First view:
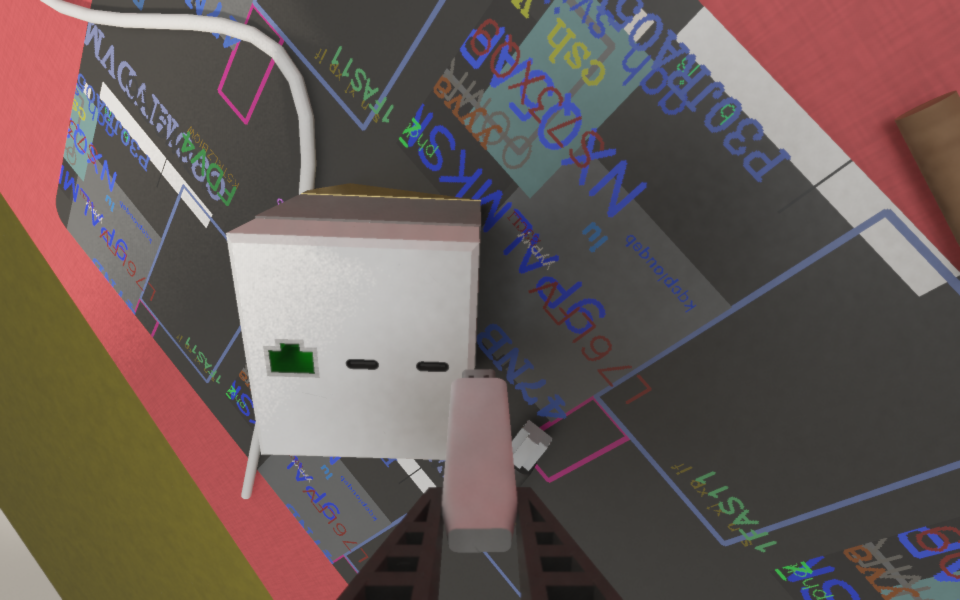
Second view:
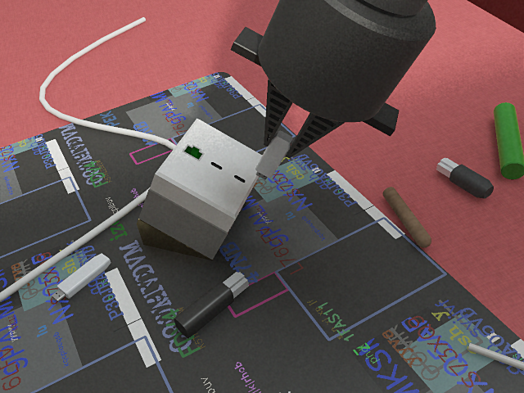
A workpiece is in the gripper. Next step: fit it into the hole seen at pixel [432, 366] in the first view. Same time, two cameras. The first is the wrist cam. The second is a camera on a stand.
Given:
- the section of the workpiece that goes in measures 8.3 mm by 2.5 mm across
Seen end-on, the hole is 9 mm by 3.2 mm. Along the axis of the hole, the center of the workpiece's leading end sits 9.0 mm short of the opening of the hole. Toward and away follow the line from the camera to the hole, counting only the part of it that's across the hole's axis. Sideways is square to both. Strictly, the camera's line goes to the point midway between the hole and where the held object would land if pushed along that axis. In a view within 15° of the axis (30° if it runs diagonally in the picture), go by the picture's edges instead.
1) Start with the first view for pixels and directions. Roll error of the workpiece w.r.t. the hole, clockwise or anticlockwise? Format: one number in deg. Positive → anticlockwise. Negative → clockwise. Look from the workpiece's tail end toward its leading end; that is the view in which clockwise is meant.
2

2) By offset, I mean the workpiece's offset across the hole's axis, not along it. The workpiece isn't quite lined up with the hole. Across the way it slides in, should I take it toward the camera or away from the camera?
away

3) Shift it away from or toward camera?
Away

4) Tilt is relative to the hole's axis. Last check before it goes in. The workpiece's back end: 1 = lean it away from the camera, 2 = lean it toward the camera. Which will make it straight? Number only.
2

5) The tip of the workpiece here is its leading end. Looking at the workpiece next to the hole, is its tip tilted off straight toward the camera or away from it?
Its tip is tilted off toward the camera.

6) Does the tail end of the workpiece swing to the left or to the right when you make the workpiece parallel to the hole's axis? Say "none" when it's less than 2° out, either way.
none
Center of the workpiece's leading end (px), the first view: (478, 372)
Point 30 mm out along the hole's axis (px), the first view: (420, 437)
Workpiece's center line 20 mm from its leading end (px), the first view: (479, 427)
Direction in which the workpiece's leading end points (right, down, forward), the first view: [-0.01, -0.45, 0.89]
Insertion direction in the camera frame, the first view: [0.00, -0.37, 0.93]
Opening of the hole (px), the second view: (239, 178)
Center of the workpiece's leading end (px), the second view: (261, 176)
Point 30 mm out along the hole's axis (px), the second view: (254, 152)
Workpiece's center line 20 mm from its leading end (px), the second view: (270, 160)
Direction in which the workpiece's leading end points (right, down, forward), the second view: [-0.33, 0.51, 0.80]
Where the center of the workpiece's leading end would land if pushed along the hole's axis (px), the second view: (256, 183)
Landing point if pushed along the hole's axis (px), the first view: (478, 355)

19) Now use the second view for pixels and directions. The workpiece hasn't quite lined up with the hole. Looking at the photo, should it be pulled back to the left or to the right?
It should be pulled back to the left.

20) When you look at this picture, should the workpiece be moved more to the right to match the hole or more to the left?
left

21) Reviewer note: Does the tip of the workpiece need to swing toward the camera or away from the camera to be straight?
The tip needs to swing 5° toward the camera.
